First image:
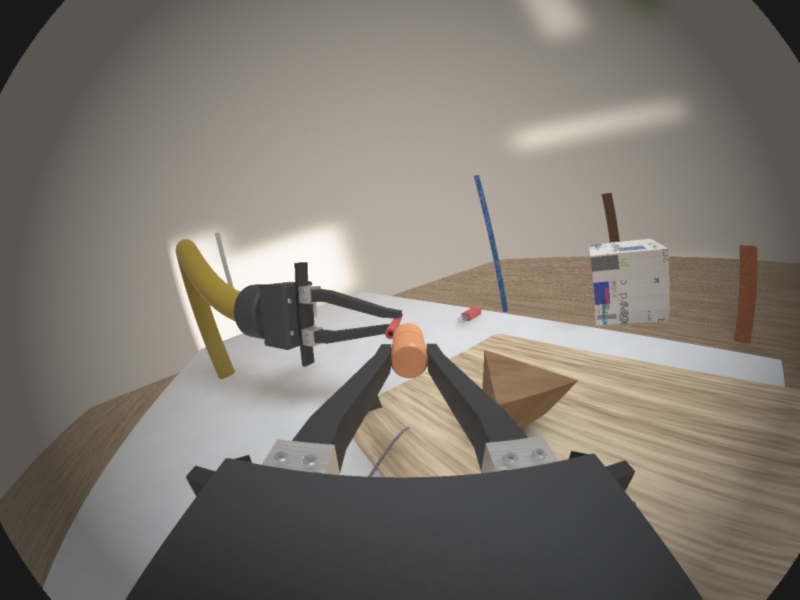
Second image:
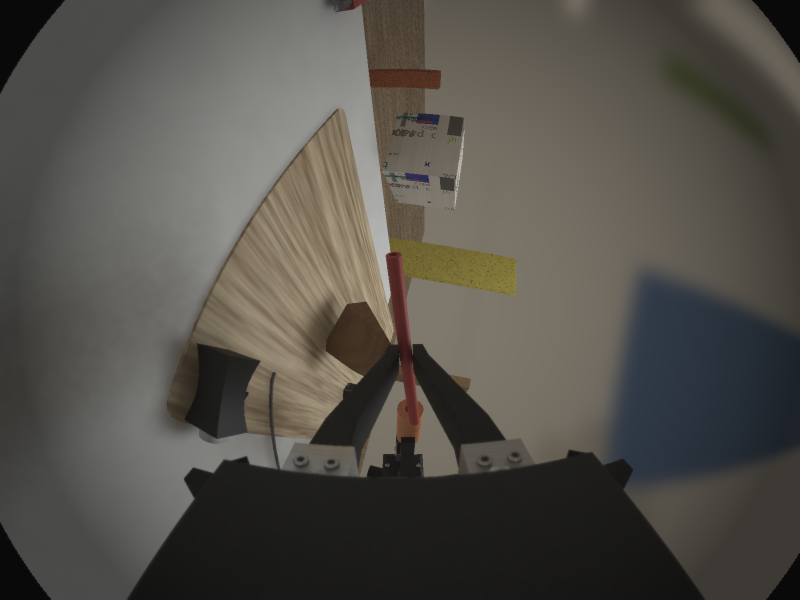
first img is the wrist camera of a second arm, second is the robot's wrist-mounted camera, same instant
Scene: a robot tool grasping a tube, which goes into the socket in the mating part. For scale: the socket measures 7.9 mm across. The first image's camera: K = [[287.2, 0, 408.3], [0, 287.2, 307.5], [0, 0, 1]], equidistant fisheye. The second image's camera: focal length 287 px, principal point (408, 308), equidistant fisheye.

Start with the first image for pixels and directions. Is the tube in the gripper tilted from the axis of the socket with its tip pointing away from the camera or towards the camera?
Towards
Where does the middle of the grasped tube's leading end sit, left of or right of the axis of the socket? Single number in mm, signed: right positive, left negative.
-12.1
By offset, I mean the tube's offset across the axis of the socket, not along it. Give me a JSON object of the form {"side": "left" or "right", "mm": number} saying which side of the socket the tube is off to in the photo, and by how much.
{"side": "left", "mm": 12.1}
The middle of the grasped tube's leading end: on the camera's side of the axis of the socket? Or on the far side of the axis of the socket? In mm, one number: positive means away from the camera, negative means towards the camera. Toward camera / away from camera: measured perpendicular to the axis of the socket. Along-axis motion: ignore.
-1.5
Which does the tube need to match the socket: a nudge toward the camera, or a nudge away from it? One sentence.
It needs a nudge away from the camera.
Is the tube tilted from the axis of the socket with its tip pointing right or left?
Left
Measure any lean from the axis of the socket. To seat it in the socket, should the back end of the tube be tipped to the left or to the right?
left
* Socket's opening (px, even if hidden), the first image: (408, 337)
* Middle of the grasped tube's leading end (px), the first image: (390, 333)
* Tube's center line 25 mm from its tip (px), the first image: (392, 328)
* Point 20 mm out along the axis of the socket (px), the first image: (408, 329)
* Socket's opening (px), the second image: (410, 408)
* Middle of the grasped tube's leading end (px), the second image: (414, 421)
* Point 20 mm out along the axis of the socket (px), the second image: (412, 392)
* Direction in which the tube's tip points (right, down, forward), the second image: [0.09, 0.83, 0.54]
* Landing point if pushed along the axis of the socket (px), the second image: (414, 421)
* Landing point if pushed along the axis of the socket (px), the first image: (390, 334)
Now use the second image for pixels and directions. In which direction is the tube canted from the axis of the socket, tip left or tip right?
Right
